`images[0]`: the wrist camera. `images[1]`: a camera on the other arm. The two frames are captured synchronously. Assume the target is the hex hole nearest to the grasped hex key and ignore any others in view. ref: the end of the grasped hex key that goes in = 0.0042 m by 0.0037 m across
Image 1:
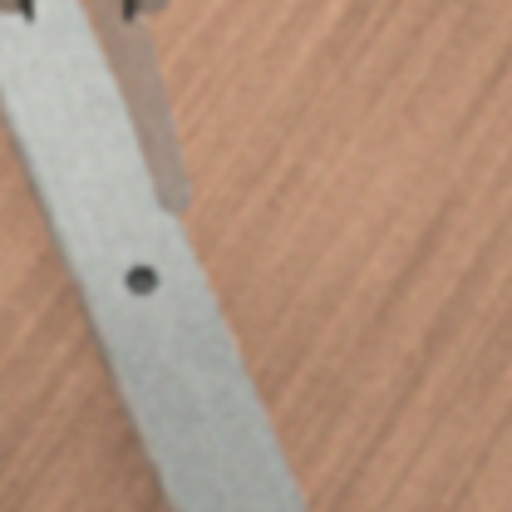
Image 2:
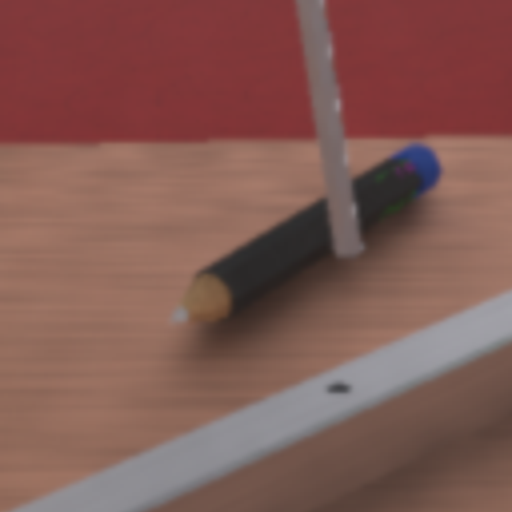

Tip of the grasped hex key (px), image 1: (175, 199)
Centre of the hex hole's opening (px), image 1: (142, 280)
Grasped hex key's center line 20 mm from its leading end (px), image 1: (156, 132)
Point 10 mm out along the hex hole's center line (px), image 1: (141, 251)
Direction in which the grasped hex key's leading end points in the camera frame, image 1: [0.15, 0.21, 0.97]
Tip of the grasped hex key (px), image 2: (349, 253)
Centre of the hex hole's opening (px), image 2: (339, 388)
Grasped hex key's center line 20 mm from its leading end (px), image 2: (328, 121)
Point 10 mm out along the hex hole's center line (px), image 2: (335, 328)
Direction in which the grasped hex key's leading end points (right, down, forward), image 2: [0.16, 0.92, 0.35]
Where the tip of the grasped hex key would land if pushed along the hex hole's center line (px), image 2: (357, 394)
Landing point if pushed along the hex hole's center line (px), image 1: (173, 269)
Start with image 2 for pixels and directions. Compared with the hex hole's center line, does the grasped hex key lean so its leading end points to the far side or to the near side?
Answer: Near side
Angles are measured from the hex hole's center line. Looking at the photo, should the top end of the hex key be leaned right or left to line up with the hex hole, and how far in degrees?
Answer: Right, 5.1°
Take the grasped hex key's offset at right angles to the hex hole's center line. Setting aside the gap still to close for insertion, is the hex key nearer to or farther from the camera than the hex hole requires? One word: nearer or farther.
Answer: nearer
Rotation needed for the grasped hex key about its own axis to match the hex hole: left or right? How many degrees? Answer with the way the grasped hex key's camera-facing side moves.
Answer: Can't tell exactly from this view: probably between 15.0 degrees right and 49.0 degrees right. I'd look again from closer, or from another side.
